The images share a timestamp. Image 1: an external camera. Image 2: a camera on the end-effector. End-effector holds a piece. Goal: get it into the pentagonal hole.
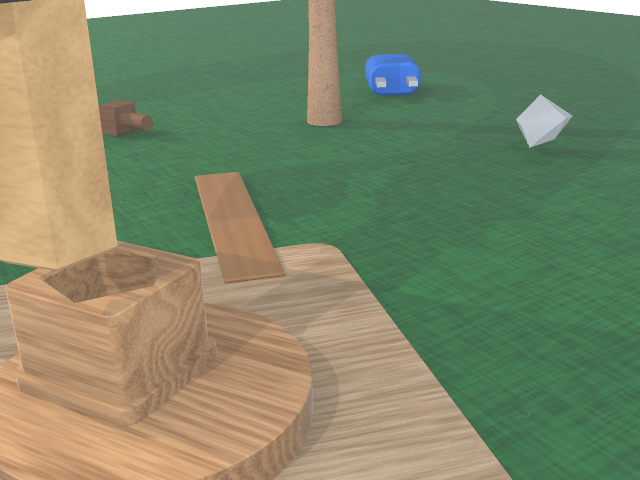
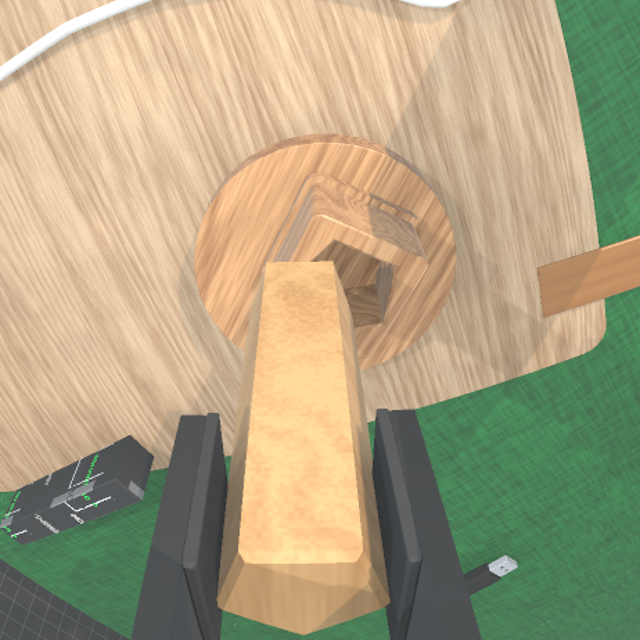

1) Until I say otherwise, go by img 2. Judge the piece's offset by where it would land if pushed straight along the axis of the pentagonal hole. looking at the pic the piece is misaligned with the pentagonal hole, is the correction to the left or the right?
to the right
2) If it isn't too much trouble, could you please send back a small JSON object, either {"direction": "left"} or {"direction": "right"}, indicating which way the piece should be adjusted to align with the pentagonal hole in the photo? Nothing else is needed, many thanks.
{"direction": "right"}
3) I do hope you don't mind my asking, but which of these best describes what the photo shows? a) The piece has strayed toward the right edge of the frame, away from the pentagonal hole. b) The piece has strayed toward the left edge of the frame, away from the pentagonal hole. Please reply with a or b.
b
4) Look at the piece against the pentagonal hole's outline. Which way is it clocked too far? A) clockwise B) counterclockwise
B
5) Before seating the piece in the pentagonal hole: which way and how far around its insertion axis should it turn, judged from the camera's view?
clockwise 25.7°
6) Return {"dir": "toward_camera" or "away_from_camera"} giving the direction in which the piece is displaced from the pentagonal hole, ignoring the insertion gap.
{"dir": "toward_camera"}
